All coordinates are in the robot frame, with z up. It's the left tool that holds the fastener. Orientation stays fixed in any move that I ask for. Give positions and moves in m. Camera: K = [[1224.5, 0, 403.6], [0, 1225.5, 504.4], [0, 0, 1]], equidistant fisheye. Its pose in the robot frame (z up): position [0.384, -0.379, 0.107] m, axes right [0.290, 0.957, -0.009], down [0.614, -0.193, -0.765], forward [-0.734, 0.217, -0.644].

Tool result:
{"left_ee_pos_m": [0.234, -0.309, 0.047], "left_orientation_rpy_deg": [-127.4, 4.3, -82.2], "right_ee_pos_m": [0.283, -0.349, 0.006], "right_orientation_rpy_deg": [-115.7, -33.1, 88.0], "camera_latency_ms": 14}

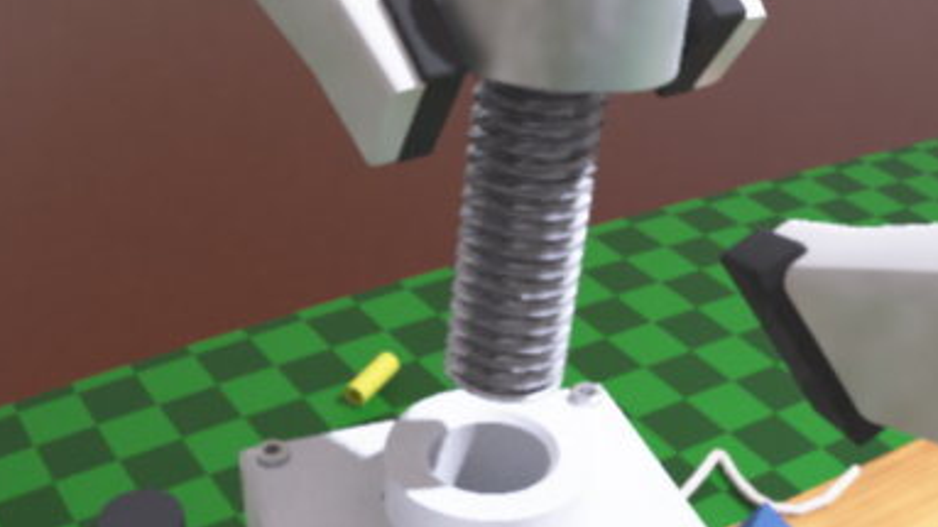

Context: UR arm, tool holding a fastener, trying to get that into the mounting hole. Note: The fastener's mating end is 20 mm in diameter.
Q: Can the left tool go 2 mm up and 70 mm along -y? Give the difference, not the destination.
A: [0.000, -0.070, 0.002]
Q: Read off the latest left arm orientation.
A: [-127.4, 4.3, -82.2]
